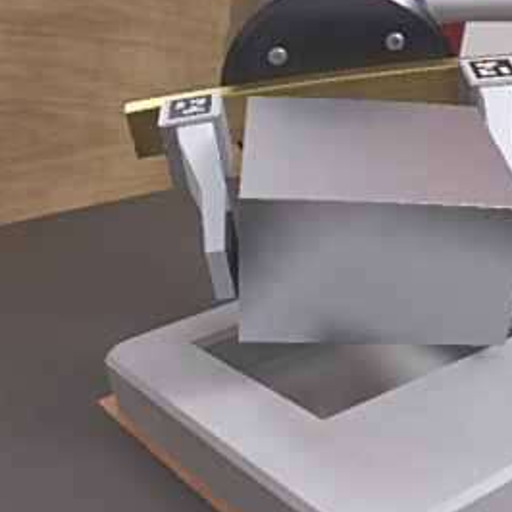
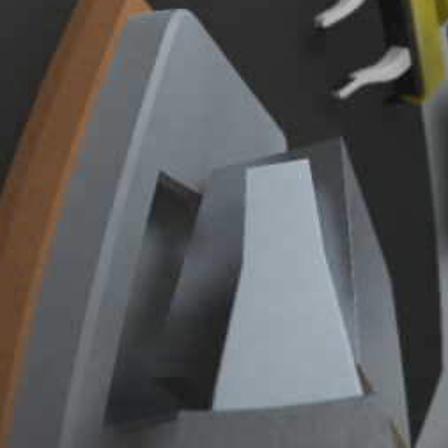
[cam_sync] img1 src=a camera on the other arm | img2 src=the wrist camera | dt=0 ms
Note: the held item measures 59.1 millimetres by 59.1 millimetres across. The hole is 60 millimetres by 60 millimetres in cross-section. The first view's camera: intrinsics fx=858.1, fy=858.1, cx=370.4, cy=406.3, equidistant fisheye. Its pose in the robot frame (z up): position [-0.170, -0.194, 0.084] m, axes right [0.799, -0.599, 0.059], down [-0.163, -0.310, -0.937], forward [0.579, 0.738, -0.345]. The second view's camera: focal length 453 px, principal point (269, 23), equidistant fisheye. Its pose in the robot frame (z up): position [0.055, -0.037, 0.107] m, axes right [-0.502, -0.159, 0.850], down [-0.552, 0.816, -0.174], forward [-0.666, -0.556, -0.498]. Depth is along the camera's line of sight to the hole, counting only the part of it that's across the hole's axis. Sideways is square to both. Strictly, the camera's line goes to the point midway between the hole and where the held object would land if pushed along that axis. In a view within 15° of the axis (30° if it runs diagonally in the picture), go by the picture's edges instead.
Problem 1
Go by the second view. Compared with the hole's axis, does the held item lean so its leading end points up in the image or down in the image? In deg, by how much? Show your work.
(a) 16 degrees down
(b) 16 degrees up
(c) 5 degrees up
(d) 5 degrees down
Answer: Leading end at (239, 326)
30 mm back along its center line: (360, 309)
If it were straight, that would be at (361, 344)
The difference has a component of 35.0 px up in the image
At about 4.11 px/mm, that's 35.0 / 4.11 = 8.5 mm
Its tail end leans asin(8.5 / 30) = 16° that way, so its leading end points down in the image
=> a
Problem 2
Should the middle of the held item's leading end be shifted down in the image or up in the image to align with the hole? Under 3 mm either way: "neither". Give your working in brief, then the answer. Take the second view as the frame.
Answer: Leading end at (239, 326), hole at (195, 314)
Gap along the axis ≈ 14.5 mm
Pushed straight in, it lands at (188, 315)
Its miss has a component of 2.1 px down in the image
Scale that way ≈ 3.56 px/mm
Offset = 2.1 / 3.56 = 0.6 mm
=> neither
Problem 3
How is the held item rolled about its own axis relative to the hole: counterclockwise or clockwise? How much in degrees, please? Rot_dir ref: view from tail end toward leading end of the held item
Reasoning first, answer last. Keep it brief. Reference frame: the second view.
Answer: Across its leading end, its midline runs from (223, 433) to (252, 243)
Matched to the hole, that would run from (253, 436) to (229, 218)
So it's rolled about 32° clockwise
=> Clockwise, 32 degrees
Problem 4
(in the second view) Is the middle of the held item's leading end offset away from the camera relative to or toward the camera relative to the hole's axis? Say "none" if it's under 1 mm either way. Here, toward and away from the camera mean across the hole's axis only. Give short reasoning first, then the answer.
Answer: The second view: leading end at (239, 326), hole at (195, 314)
The first view: leading end at (362, 273), hole at (356, 332)
Let g be the gap along the axis, d the offset away from the second view's camera, and s the offset downward in the second view
s ≈ 0.6 mm
In the second view it looks 11.2 mm out along the axis: 0.89 g + 0.45 d = 11.2
In the first view it looks 3.3 mm across the axis (right is positive): -0.88 d - 0.48 s = 3.3
Solving: g = 14.6 mm, d = -4.1 mm
=> Toward
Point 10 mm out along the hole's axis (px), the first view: (351, 295)
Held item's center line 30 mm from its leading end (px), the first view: (373, 162)
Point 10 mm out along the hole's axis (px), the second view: (229, 322)
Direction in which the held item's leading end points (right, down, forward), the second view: [-0.93, 0.30, 0.19]
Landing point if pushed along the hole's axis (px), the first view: (369, 327)
